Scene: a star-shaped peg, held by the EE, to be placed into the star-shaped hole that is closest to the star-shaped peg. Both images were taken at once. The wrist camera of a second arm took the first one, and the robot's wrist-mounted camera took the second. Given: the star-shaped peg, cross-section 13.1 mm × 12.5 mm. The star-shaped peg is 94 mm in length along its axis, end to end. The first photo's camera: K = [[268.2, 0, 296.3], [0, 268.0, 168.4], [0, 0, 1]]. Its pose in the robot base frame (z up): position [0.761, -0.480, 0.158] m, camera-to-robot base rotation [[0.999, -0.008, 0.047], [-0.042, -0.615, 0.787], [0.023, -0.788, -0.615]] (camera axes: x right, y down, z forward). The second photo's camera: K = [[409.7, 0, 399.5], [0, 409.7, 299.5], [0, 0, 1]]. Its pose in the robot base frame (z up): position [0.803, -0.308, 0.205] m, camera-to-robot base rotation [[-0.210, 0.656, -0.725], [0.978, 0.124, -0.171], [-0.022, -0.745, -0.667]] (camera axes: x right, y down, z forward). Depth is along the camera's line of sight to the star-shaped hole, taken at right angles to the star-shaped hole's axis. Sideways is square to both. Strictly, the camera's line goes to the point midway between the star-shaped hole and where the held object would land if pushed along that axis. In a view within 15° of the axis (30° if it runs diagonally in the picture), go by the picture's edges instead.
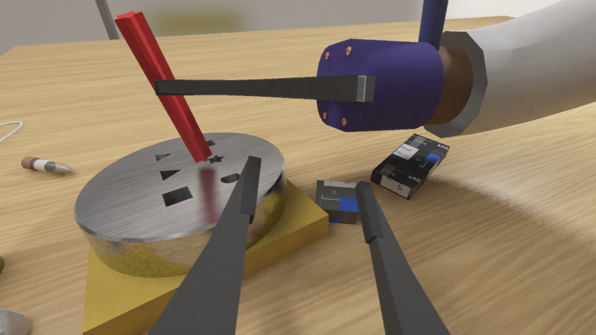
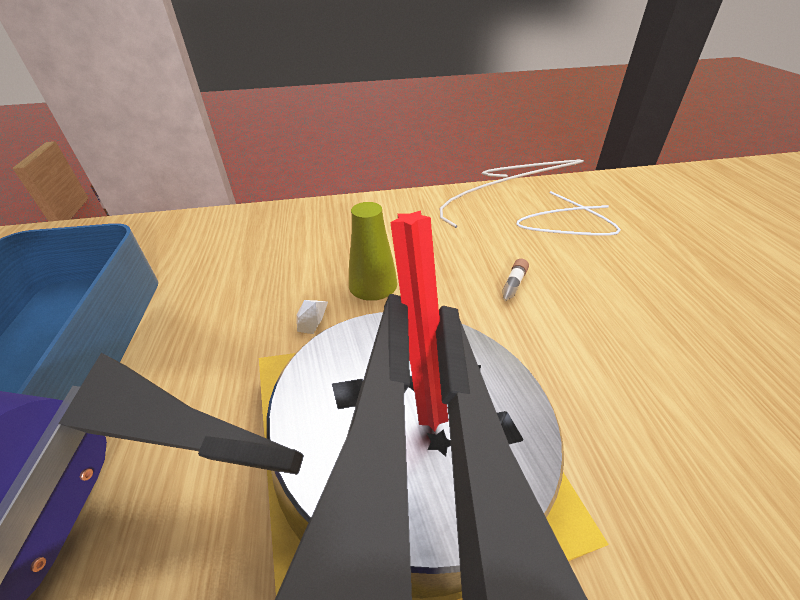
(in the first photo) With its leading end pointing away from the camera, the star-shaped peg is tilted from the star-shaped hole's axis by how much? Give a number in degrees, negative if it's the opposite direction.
13
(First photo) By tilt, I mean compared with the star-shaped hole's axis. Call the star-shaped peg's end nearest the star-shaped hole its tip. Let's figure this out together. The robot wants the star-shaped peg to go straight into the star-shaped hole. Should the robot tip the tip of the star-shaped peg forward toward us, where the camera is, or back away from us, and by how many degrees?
Forward toward us, 13 degrees.
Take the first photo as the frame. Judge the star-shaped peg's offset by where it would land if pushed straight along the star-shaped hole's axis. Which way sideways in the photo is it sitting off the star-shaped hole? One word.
left
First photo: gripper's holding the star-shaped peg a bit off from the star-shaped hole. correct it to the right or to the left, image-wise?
to the right
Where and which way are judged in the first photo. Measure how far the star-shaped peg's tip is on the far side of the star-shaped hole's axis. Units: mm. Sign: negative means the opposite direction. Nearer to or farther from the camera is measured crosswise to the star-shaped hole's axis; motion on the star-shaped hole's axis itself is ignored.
-2
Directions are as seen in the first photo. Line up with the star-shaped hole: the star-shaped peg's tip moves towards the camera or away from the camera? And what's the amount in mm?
2 mm away
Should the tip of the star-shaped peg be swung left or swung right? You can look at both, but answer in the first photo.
It should be swung left.
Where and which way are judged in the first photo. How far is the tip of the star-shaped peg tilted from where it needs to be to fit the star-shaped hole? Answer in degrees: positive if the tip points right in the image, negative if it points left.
+10°
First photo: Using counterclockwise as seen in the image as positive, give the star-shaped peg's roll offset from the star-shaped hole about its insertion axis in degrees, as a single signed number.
-16
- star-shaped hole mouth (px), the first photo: (215,159)
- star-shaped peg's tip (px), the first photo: (203,157)
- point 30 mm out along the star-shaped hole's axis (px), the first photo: (206,121)
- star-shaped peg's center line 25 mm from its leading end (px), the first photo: (188,129)
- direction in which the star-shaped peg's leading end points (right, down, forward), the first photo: [0.13, 0.69, 0.72]
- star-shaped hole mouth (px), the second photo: (439,442)
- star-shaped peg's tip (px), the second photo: (433,419)
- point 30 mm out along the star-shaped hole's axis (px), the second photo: (453,400)
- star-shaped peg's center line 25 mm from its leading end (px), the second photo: (428,377)
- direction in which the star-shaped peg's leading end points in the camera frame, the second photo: [0.12, 0.85, 0.51]
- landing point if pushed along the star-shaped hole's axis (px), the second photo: (431,426)
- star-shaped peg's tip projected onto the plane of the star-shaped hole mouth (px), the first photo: (204,163)
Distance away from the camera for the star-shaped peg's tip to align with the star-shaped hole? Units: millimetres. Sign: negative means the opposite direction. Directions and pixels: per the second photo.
-6
